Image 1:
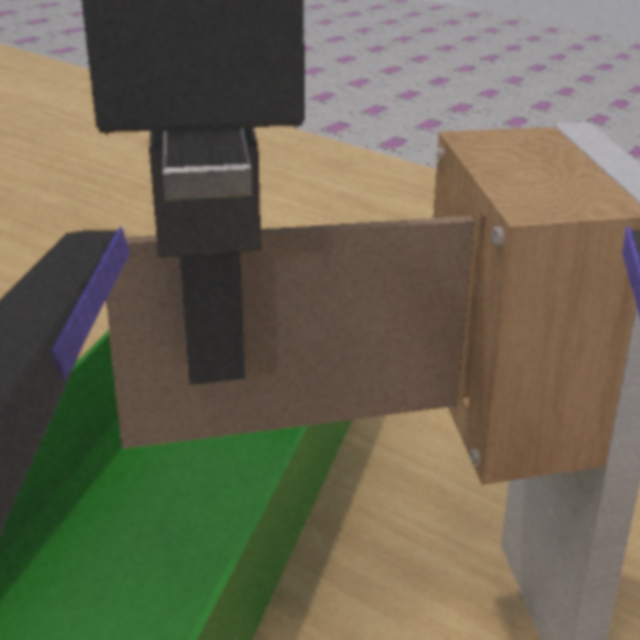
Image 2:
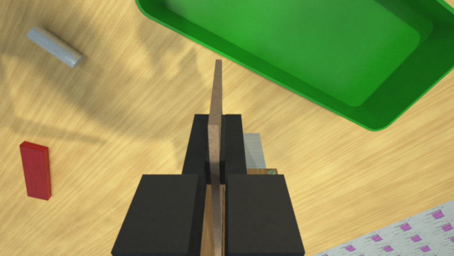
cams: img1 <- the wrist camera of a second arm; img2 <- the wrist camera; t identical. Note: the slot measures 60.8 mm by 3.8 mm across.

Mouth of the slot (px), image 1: x=473, y=314
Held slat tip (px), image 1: x=463, y=315
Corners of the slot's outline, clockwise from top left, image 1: x=480, y=213, x=485, y=219, x=467, y=406, x=463, y=398
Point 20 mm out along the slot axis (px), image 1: x=403, y=321
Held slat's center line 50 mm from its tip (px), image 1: x=280, y=333
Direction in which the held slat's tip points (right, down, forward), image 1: [0.96, -0.05, 0.28]
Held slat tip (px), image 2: x=219, y=215
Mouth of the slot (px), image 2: x=219, y=217
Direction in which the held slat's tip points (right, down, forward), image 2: [0.00, 0.81, 0.58]
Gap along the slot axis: 2.9 mm
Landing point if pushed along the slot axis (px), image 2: x=219, y=217
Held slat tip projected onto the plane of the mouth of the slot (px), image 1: x=473, y=314
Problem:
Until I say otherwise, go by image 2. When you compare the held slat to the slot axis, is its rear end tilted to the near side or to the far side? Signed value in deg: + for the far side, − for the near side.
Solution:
0
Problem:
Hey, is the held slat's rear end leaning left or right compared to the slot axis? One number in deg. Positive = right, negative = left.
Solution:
0
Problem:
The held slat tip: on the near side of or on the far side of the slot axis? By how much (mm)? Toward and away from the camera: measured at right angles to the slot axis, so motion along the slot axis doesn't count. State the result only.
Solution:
Far side, 0.1 mm
